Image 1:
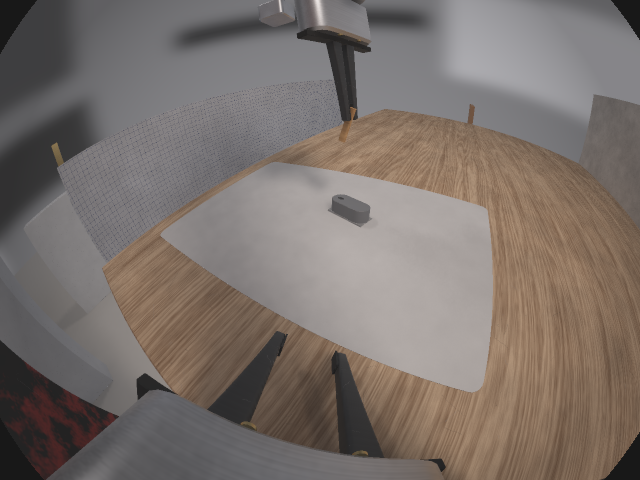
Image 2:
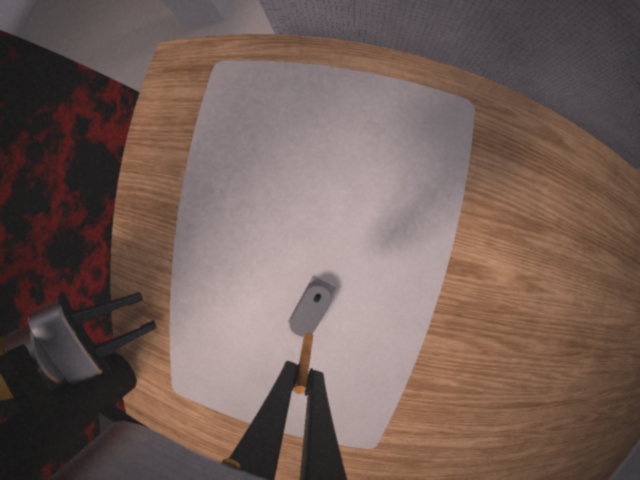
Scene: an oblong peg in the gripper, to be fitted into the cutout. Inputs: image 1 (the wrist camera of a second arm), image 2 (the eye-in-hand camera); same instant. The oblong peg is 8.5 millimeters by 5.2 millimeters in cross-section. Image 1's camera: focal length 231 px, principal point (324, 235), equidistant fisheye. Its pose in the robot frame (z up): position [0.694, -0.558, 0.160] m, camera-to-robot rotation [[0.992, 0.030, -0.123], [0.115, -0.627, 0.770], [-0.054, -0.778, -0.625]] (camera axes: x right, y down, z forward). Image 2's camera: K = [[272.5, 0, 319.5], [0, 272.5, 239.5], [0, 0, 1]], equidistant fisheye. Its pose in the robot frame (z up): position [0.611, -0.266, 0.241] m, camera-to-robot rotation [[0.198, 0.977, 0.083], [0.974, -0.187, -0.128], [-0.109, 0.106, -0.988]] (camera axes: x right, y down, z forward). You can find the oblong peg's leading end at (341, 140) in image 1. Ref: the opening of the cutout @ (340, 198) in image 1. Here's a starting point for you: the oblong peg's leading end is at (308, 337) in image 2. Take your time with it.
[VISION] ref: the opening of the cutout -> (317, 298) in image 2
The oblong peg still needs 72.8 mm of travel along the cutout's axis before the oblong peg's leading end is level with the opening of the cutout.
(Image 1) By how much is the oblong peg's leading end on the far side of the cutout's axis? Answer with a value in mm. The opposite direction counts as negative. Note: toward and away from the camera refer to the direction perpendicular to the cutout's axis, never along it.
-2.2

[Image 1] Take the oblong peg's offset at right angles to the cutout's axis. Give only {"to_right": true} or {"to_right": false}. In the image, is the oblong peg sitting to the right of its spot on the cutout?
{"to_right": false}

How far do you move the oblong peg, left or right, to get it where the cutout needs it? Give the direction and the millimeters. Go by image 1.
2.0 mm right

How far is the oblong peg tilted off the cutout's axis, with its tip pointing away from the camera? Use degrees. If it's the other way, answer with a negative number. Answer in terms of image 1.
7

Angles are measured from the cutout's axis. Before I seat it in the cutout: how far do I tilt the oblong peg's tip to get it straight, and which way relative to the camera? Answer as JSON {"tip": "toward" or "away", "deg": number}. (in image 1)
{"tip": "toward", "deg": 7}

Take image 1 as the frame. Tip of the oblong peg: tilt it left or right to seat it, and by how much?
Right by 15°

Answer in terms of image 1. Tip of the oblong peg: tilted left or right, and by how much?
Left by 15°

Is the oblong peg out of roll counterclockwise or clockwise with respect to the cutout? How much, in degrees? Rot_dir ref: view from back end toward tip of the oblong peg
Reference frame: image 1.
counterclockwise, 7°
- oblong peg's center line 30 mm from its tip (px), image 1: (349, 116)
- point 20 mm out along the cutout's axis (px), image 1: (341, 183)
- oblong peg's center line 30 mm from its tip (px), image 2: (302, 375)
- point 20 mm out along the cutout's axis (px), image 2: (316, 306)
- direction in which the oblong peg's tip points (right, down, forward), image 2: [0.08, -0.42, 0.90]
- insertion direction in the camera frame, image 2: [0.03, -0.15, 0.99]
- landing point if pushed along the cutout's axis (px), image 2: (314, 296)
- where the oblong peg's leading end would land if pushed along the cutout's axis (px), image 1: (339, 198)

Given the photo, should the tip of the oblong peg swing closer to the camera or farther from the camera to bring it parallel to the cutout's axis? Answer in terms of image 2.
farther

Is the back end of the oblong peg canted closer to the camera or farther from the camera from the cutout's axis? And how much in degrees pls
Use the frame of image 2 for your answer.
farther, 17°
